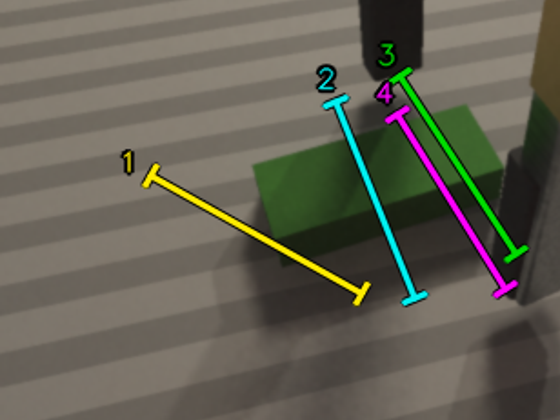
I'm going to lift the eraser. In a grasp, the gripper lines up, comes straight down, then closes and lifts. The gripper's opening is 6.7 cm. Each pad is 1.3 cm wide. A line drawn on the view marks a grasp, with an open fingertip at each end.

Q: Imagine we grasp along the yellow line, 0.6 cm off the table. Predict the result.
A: It slips out as the fingers close.
